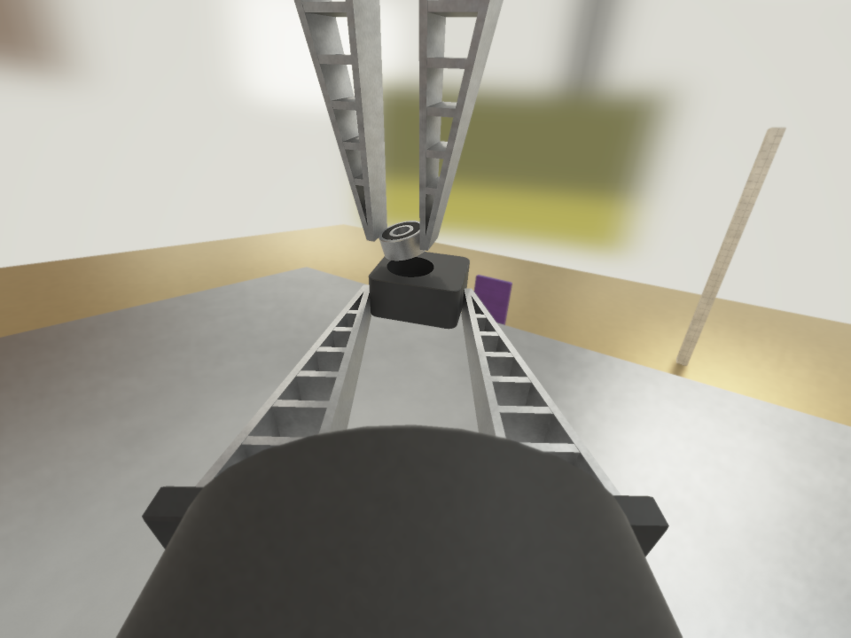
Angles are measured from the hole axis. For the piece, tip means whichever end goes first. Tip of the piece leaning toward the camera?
No

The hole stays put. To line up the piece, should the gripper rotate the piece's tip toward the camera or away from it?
Rotate the tip 2.1° toward the camera.

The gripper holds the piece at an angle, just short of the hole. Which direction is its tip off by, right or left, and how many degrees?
Right, 14.7 degrees

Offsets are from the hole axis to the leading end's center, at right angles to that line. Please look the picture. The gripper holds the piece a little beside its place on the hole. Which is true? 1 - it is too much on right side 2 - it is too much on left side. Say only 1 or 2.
2

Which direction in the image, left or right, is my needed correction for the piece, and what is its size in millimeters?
Right, 1.6 mm

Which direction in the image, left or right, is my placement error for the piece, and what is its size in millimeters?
Left, 1.6 mm
